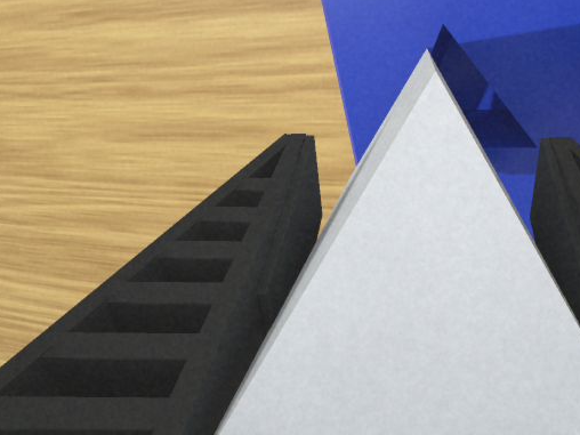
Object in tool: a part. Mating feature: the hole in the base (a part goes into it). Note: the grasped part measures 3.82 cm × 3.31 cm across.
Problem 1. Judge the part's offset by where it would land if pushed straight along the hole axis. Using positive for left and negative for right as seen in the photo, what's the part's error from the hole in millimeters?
+6 mm
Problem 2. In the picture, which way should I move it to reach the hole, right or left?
right
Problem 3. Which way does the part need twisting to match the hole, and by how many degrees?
Counterclockwise, 8°
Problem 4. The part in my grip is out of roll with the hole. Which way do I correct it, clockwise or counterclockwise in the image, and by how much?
Counterclockwise, by 8°.
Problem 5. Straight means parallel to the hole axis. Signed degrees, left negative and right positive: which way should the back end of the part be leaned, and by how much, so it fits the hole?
-17°
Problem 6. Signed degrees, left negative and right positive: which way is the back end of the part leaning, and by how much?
+17°
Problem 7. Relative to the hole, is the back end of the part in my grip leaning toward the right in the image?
Yes
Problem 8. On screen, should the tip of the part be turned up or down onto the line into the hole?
up
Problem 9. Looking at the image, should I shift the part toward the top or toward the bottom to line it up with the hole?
Shift it toward the top of the image.
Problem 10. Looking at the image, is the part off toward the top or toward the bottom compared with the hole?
It's off toward the bottom of the image.
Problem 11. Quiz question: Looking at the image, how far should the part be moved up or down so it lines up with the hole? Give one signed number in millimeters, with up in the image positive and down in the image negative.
+6 mm
